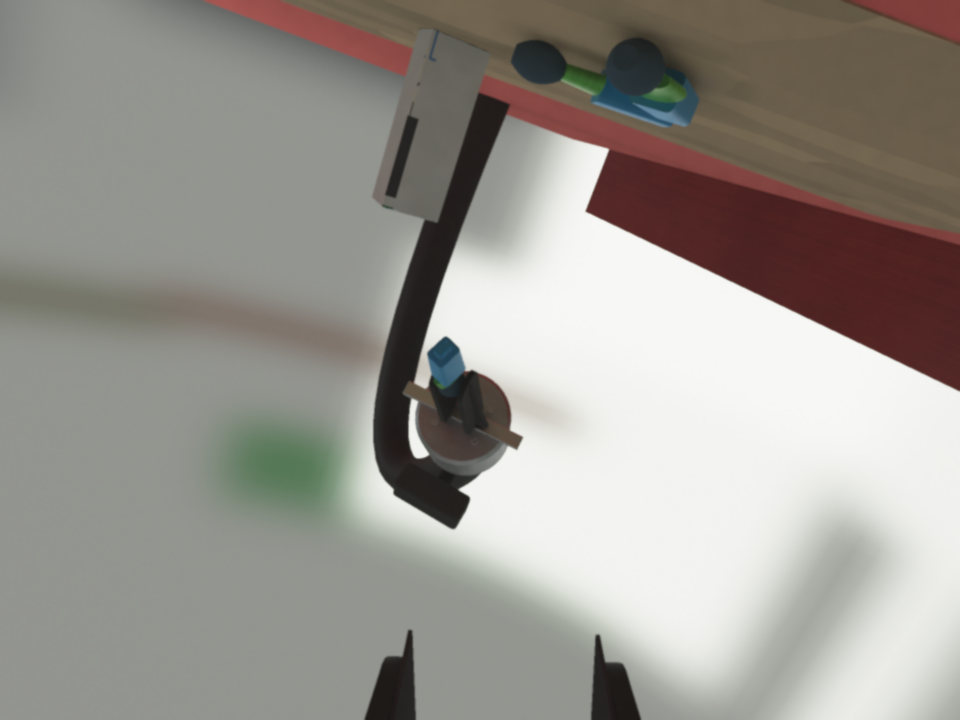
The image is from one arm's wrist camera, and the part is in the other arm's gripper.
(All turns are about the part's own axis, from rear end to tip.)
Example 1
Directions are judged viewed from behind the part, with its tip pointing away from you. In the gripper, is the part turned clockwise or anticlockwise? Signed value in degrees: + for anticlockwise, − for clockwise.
18
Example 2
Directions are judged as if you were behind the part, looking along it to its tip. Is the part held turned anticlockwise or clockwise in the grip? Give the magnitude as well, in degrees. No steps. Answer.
18° anticlockwise
